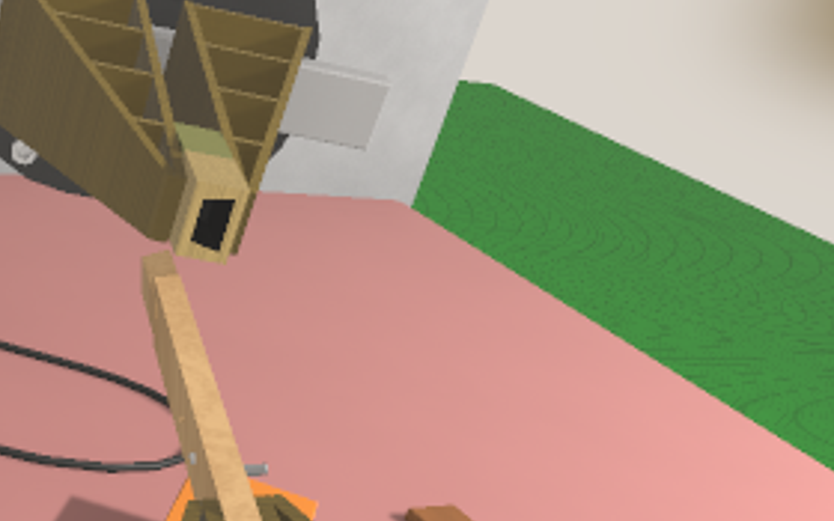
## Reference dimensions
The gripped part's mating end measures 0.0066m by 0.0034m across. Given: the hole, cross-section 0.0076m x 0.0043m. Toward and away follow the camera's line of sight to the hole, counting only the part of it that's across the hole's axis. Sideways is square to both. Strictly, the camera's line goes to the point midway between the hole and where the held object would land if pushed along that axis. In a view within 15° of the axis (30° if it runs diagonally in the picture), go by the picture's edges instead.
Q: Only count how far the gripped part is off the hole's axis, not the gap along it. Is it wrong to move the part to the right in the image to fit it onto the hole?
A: No
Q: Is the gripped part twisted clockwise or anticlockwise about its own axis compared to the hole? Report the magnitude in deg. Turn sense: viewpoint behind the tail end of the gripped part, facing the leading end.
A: Anticlockwise, 15 degrees
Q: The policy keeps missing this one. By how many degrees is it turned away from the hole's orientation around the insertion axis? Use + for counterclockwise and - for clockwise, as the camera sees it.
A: 15°
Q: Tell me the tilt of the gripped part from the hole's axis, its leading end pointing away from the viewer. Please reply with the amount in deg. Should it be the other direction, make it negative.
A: 0
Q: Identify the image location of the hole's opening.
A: (211, 223)
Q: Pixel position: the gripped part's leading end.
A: (155, 273)
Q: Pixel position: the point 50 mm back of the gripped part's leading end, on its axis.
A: (223, 502)
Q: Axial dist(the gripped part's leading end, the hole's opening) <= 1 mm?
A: No
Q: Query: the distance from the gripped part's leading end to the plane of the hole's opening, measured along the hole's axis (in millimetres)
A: 11 mm
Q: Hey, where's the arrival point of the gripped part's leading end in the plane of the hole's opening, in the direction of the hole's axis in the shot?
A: (144, 238)
